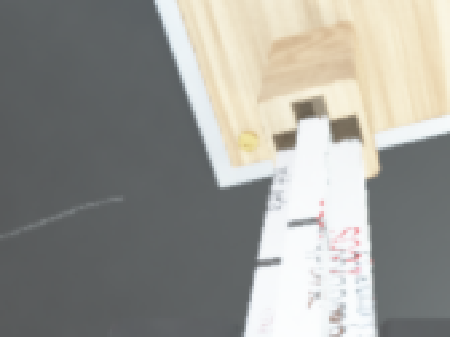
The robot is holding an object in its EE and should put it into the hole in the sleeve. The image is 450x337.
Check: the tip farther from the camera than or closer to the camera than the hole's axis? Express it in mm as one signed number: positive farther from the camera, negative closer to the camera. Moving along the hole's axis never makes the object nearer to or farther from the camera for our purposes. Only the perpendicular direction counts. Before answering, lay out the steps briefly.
Tip at (320, 156), hole at (318, 140)
Gap along the axis ≈ 2.5 mm
Pushed straight in, it lands at (320, 151)
Its miss has a component of 11.1 px farther from the camera
Scale that way ≈ 5.84 px/mm
Offset = 11.1 / 5.84 = 1.9 mm
=> 1.9
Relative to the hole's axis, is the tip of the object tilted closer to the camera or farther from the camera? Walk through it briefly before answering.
Tip at (320, 156)
50 mm back along its center line: (314, 294)
If it were straight, that would be at (314, 308)
The difference has a component of 13.9 px closer to the camera
At about 7.54 px/mm, that's 13.9 / 7.54 = 1.8 mm
Its back end leans asin(1.8 / 50) = 2° that way, so its tip points farther from the camera
=> farther
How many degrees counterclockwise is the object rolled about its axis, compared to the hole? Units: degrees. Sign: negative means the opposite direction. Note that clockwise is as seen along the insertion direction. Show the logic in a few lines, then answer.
Across its tip, its midline runs from (284, 162) to (356, 151)
Matched to the hole, that would run from (285, 165) to (356, 148)
So it's rolled about 5° clockwise
=> -5
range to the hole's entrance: 15.4 cm
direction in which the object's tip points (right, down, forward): [0.00, -0.49, 0.87]
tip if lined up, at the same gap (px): (318, 145)
